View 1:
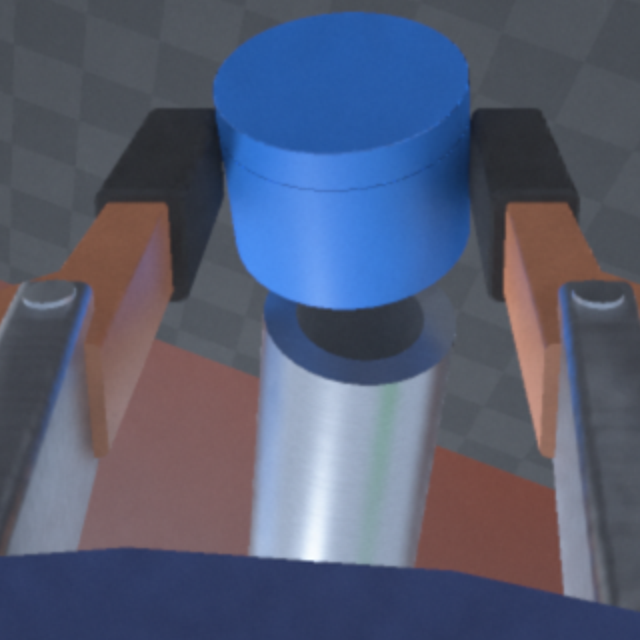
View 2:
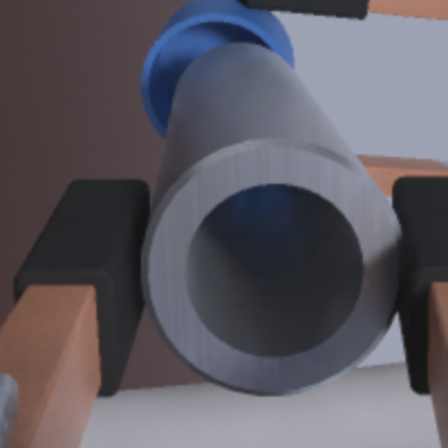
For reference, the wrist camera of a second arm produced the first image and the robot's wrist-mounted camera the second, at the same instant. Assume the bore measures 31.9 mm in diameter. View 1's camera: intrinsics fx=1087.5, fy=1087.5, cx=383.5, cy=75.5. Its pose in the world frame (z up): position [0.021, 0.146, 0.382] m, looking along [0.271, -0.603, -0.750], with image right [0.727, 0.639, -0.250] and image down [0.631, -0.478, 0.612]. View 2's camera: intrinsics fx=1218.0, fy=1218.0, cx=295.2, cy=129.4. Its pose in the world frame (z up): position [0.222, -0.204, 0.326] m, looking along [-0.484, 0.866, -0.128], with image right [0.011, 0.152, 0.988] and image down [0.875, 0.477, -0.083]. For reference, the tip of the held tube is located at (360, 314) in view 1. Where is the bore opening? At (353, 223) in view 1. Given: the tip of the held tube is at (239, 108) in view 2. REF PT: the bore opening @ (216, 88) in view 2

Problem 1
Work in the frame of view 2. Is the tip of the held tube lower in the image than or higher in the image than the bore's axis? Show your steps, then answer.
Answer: Tip at (239, 108), bore at (216, 88)
Gap along the axis ≈ 12.8 mm
Pushed straight in, it lands at (242, 94)
Its miss has a component of 5.6 px toward the bottom of the picture
Scale that way ≈ 4.17 px/mm
Offset = 5.6 / 4.17 = 1.3 mm
=> lower
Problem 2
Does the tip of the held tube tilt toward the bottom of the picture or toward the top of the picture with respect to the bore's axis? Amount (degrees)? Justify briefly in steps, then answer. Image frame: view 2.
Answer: Tip at (239, 108)
50 mm back along its center line: (247, 144)
If it were straight, that would be at (224, 181)
The difference has a component of 35.4 px toward the top of the picture
At about 5.22 px/mm, that's 35.4 / 5.22 = 6.8 mm
Its tail end leans asin(6.8 / 50) = 8° that way, so its tip points toward the bottom of the picture
=> 8° down
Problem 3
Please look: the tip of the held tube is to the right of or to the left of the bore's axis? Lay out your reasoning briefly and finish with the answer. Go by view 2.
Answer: Tip at (239, 108), bore at (216, 88)
Gap along the axis ≈ 12.8 mm
Pushed straight in, it lands at (242, 94)
Its miss has a component of 25.7 px to the right
Scale that way ≈ 4.3 px/mm
Offset = 25.7 / 4.3 = 6.0 mm
=> right
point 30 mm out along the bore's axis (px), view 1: (364, 360)
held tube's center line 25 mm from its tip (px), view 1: (347, 429)
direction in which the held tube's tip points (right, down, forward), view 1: [0.10, -0.87, -0.49]
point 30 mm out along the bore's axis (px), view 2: (206, 124)
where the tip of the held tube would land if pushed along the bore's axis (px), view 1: (355, 251)
